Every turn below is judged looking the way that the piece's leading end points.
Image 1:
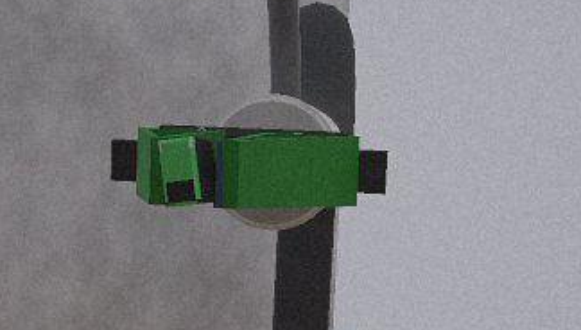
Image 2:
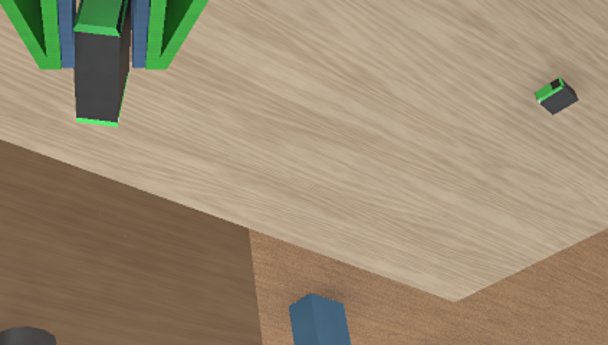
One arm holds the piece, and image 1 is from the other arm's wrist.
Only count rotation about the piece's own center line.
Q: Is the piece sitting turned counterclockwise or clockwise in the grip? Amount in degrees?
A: 10° clockwise
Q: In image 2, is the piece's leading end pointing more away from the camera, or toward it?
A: Away
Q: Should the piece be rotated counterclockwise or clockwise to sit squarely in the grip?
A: Counterclockwise
